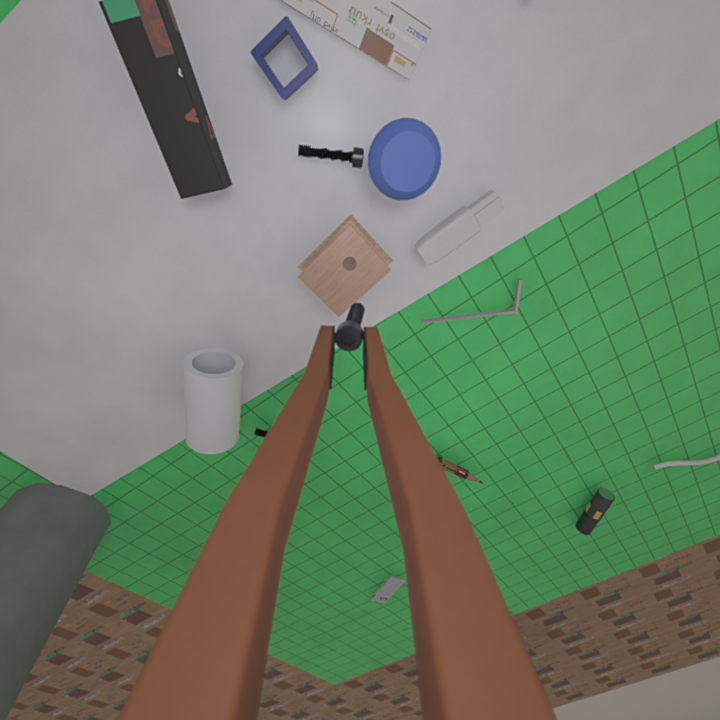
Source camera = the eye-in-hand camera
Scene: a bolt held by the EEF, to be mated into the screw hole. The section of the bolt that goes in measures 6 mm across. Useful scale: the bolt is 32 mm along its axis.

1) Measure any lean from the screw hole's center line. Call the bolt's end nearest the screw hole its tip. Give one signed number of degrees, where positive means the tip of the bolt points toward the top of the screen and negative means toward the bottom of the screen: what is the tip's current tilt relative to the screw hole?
-3

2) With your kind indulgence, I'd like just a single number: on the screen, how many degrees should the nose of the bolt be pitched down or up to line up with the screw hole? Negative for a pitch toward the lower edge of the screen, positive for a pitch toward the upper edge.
+3°

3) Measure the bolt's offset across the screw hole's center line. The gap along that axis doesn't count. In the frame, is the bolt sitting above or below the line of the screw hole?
Below

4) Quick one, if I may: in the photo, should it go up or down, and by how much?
Up, 3.7 mm

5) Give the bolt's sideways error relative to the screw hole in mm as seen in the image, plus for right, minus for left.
+3.6 mm

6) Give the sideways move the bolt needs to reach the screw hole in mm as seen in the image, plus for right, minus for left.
-3.6 mm

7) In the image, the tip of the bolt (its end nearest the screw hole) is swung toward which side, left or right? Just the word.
right
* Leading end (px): [357, 309]
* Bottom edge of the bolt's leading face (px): [357, 316]
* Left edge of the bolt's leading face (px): [350, 309]
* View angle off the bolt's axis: 19 degrees
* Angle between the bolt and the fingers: 7 degrees
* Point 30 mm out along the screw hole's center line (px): [349, 280]
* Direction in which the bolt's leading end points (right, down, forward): [0.09, -0.43, 0.90]

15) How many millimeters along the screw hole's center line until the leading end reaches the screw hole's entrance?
Hard to tell when looking along the axis: probably 40 to 62 mm. A side view would help.
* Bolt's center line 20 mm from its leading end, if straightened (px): [358, 329]
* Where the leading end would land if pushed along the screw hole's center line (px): [356, 270]
